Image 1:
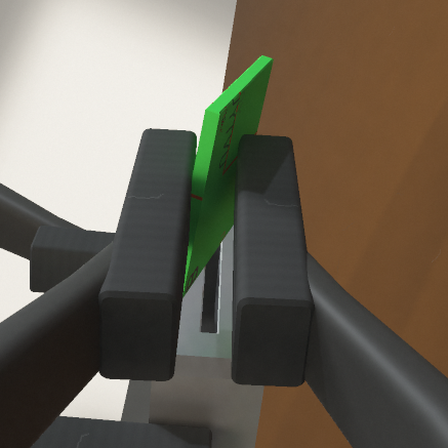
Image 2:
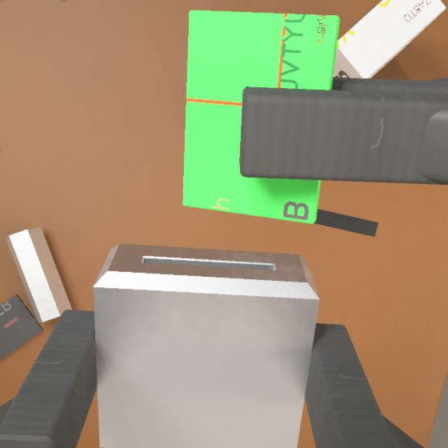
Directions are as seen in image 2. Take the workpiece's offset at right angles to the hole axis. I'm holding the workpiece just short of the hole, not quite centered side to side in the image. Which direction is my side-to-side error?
Rightward.
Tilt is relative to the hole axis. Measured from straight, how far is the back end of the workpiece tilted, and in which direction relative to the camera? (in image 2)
5°, away from the camera
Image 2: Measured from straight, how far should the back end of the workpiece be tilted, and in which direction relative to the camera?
5°, toward the camera
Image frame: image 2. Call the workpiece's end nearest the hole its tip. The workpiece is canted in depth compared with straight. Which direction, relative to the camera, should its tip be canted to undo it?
Away from the camera
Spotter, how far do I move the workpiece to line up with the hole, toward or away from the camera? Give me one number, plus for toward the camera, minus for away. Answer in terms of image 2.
-1 mm
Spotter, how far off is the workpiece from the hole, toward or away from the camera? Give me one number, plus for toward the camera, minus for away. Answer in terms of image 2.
+1 mm
